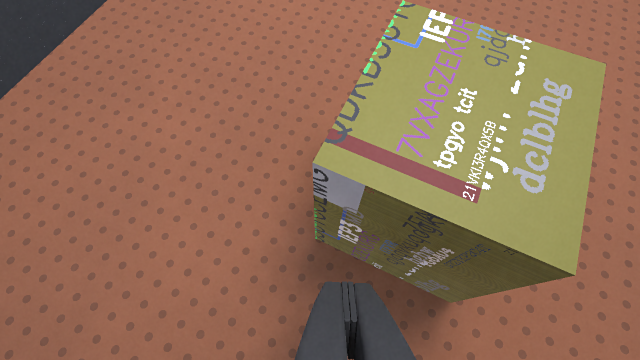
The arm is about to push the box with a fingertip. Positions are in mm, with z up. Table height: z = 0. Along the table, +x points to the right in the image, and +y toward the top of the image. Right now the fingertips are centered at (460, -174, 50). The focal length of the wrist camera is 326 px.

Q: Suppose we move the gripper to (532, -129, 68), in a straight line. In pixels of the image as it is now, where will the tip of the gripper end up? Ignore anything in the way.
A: (531, 170)

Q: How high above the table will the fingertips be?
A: 68 mm

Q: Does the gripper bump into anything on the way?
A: Yes

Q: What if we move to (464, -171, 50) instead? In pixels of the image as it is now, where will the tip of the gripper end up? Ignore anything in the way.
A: (357, 292)

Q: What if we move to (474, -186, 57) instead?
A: (391, 336)

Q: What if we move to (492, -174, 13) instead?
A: (406, 306)

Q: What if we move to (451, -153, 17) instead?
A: (320, 260)
